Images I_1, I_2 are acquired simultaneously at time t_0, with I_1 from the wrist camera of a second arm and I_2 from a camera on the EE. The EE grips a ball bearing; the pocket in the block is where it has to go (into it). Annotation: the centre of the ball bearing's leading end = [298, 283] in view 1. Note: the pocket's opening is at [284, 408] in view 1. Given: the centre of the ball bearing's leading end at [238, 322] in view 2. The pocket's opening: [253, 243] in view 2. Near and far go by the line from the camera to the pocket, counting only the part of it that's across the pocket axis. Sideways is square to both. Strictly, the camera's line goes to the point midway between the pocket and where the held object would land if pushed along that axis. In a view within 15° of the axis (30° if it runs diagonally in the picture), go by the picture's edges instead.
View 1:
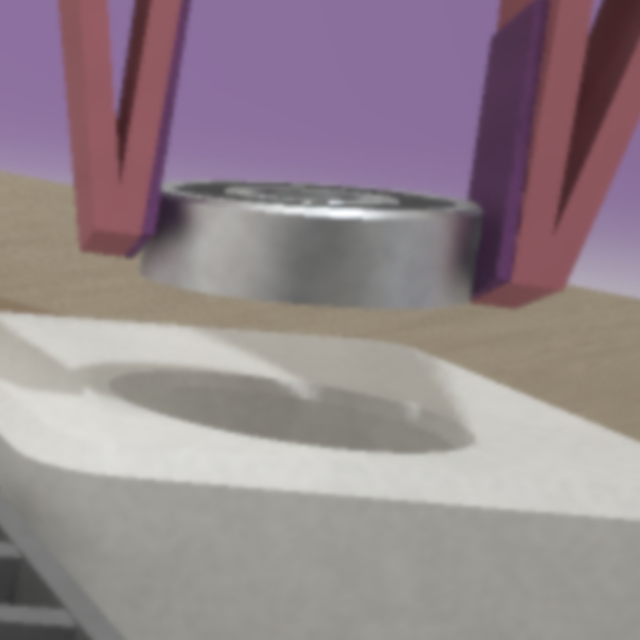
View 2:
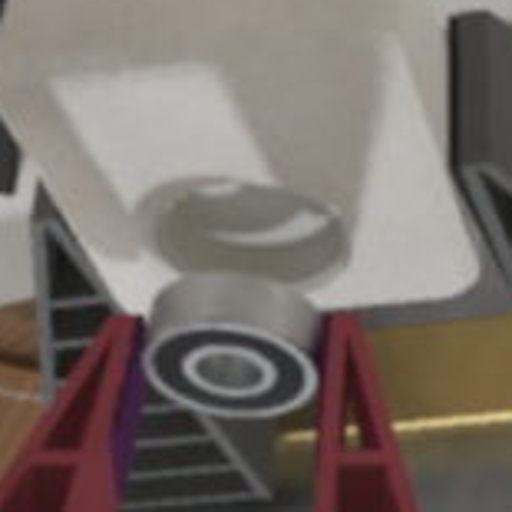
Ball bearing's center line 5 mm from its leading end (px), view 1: [308, 199]
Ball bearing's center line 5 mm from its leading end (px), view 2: [229, 368]
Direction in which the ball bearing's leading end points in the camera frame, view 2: [0.08, -0.69, 0.72]
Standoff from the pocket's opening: 8 mm
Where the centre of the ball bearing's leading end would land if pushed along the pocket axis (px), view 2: [247, 253]
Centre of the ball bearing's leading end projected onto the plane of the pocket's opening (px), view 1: [275, 412]
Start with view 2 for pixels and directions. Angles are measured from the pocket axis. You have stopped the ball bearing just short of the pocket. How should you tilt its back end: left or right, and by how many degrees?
Right, 2°
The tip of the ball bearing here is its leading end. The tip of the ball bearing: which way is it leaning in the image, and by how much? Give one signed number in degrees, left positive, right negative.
-2°
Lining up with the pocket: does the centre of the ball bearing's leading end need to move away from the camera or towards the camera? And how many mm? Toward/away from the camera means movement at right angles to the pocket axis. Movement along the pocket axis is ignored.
Towards, 2 mm
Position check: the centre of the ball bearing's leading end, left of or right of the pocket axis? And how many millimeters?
0 mm
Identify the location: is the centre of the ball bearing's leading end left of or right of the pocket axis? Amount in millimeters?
0 mm
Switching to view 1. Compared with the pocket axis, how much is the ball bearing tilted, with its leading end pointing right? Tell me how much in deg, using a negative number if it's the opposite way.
2
